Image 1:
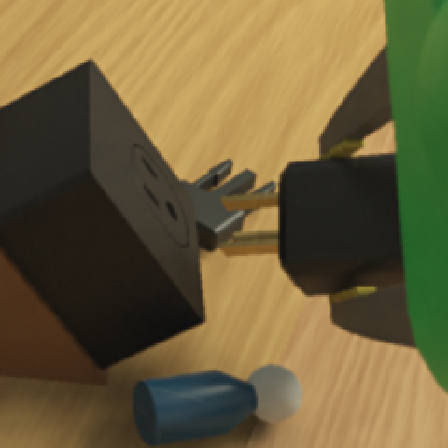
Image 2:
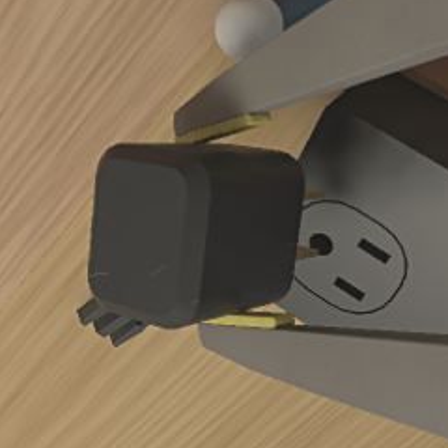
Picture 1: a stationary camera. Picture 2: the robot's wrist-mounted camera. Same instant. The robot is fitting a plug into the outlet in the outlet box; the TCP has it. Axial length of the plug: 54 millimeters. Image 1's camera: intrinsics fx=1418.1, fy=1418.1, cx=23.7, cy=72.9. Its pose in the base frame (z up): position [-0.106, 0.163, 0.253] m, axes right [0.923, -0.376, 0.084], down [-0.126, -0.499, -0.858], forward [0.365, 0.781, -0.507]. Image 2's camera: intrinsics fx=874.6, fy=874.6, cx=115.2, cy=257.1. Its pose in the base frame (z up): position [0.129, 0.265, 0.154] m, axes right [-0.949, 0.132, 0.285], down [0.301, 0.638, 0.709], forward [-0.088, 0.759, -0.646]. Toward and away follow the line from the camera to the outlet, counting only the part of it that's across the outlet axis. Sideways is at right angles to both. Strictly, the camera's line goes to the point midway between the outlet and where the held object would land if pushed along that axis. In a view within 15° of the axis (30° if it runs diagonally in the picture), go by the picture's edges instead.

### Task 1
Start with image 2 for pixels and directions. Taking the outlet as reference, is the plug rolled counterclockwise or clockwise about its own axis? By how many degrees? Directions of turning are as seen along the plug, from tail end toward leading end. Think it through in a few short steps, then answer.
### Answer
Across its leading end, its midline runs from [284, 248] to [293, 185]
Matched to the outlet, that would run from [272, 242] to [305, 191]
So it's rolled about 27° counterclockwise
Answer: Counterclockwise, 27°
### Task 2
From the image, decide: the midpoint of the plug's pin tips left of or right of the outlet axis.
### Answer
Left
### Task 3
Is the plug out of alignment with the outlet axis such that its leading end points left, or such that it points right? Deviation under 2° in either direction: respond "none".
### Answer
Right
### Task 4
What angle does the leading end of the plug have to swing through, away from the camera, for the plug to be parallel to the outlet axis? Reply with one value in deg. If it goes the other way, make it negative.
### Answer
-13
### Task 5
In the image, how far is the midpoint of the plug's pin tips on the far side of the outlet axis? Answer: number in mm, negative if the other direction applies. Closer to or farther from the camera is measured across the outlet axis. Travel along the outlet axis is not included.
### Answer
-7.3
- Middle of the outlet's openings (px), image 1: [160, 195]
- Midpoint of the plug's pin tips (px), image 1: [228, 233]
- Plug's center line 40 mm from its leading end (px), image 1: [382, 223]
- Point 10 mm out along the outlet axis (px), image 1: [193, 179]
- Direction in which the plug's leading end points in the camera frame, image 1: [-0.91, 0.11, 0.40]
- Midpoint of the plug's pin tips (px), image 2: [288, 217]
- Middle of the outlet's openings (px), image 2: [342, 258]
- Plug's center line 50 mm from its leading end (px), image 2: [150, 234]
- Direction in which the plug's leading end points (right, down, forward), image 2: [0.64, -0.10, 0.76]
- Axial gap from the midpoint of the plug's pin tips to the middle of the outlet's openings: 11.9 mm
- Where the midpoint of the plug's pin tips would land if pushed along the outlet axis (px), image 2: [309, 196]
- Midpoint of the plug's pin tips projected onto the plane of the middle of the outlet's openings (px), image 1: [188, 252]
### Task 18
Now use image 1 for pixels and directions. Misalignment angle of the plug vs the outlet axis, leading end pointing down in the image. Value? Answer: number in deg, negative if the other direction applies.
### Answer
-21
